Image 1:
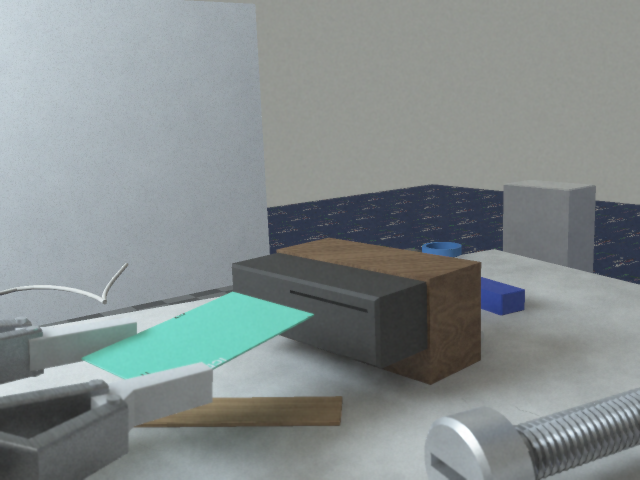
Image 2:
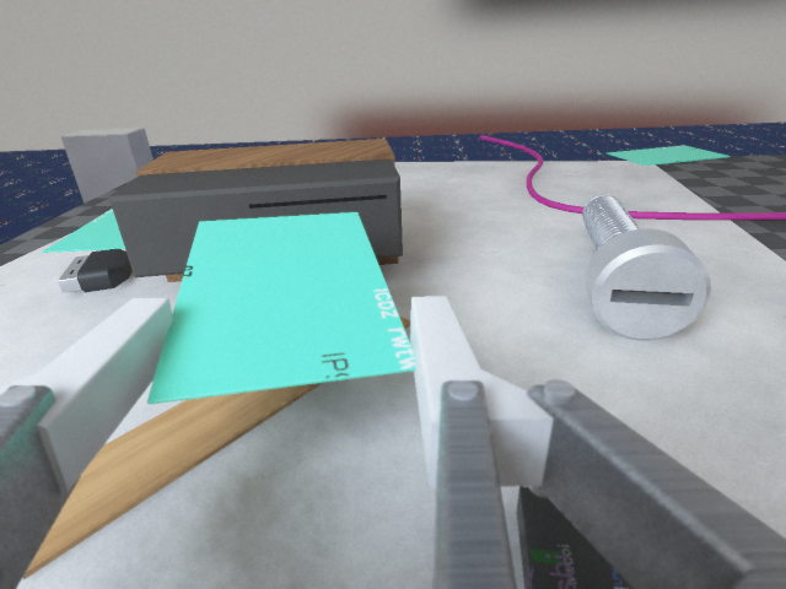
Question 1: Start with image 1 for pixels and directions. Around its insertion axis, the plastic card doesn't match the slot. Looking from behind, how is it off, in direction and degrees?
Clockwise by 3°
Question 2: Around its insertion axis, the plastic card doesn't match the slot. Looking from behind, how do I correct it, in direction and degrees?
Counter-clockwise by 3°
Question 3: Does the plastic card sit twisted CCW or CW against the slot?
It sits twisted 3° CW.
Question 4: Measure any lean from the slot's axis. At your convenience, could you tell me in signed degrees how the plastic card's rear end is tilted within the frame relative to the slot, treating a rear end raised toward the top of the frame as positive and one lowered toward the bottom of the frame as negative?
-7°
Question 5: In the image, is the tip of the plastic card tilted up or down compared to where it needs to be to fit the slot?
up
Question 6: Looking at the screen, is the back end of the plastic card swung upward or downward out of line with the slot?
downward
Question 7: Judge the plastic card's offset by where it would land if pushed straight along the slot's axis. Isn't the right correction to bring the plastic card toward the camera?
Yes
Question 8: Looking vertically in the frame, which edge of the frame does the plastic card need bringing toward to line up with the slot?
The bottom edge
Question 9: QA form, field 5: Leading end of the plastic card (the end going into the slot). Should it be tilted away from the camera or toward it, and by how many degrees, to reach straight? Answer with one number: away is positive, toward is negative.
-4°
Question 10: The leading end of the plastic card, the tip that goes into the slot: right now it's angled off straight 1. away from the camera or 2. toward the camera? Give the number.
1
